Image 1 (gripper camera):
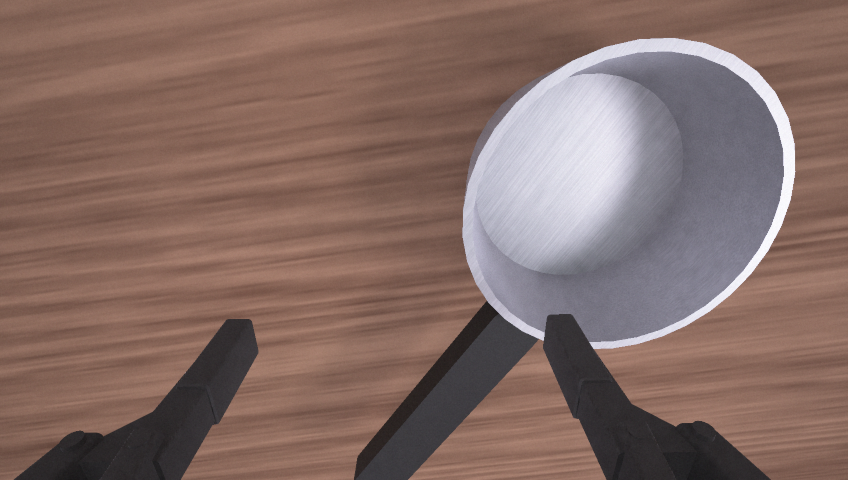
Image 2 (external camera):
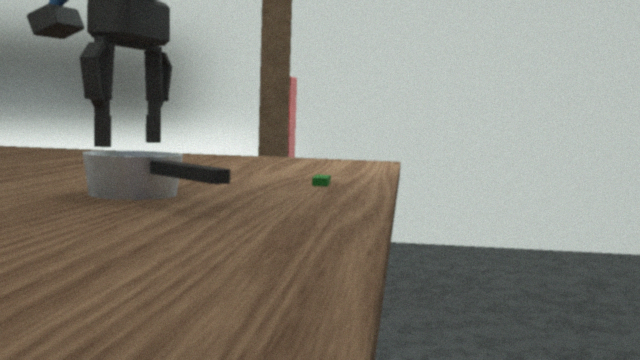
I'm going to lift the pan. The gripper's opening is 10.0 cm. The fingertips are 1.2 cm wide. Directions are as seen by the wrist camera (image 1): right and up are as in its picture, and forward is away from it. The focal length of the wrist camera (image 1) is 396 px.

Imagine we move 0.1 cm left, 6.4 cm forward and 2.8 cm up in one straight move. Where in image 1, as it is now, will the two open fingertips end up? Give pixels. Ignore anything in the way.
(307, 250) and (504, 247)

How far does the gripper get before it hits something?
About 2.4 cm

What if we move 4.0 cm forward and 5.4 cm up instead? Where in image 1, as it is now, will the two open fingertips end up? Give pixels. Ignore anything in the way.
(293, 193) and (517, 190)

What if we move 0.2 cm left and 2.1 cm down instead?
(251, 396) and (539, 392)

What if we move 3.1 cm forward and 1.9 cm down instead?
(287, 363) and (522, 360)

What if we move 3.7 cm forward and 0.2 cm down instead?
(291, 320) and (518, 317)
